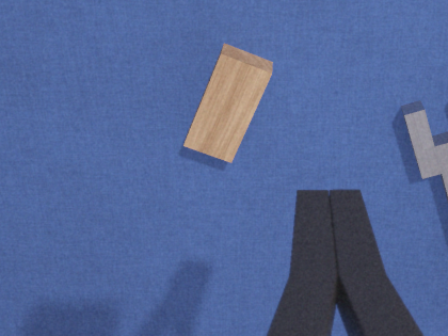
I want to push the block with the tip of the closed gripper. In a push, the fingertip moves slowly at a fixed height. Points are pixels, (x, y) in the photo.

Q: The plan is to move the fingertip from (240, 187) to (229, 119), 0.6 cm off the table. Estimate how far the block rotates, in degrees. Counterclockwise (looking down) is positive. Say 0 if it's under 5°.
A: 0
